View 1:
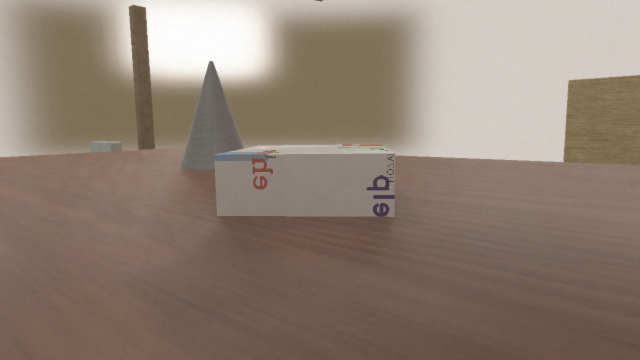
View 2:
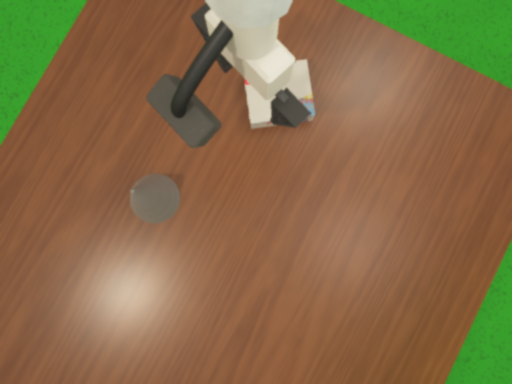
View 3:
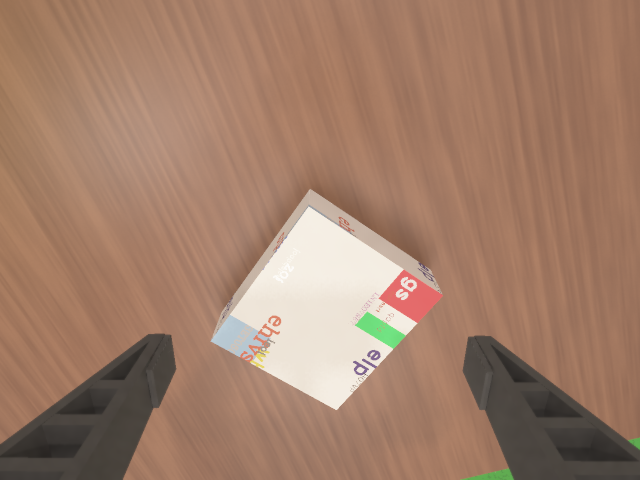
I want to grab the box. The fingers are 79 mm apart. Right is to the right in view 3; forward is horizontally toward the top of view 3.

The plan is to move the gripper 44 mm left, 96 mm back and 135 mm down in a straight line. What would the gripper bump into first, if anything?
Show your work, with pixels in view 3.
Path of the gripper's tip: [319, 352] to [250, 344]
Height above the table: 133 mm to -2 mm
After 132 mm, a finger hits the box at [332, 337].
Answer: The box
